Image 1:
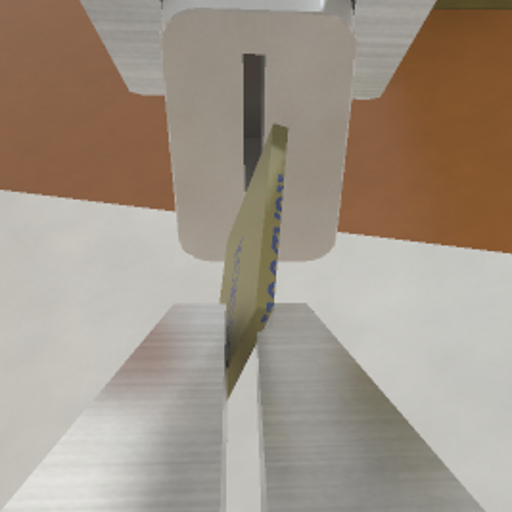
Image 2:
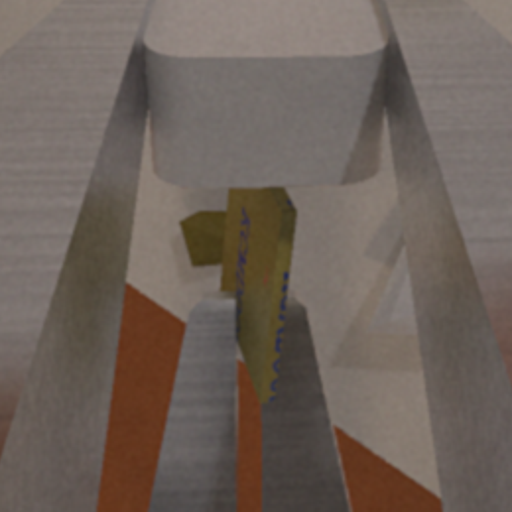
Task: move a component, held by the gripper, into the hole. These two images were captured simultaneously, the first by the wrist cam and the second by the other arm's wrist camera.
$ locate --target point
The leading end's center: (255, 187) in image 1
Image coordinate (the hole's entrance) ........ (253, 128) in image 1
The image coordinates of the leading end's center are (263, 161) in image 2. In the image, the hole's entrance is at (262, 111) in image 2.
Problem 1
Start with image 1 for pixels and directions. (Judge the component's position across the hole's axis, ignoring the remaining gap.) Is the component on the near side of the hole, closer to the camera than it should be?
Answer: No
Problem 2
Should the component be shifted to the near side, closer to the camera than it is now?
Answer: Yes
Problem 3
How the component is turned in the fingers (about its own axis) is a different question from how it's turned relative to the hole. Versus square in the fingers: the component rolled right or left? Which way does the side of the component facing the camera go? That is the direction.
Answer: Right
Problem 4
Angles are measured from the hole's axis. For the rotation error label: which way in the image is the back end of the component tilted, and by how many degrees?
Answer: Left, 6°
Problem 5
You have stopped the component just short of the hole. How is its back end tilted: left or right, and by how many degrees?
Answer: Left, 6°
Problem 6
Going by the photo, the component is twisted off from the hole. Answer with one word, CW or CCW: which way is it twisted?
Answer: CW
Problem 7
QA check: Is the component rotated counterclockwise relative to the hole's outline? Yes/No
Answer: No
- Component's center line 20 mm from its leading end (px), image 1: (244, 292)
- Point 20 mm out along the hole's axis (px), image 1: (257, 225)
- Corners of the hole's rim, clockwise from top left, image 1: (242, 53), (265, 54), (263, 191), (244, 191)
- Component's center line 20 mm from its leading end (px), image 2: (251, 280)
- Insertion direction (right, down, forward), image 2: [0.03, -0.91, -0.41]
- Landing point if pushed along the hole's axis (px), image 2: (262, 101)
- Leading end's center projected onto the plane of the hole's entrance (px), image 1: (254, 144)
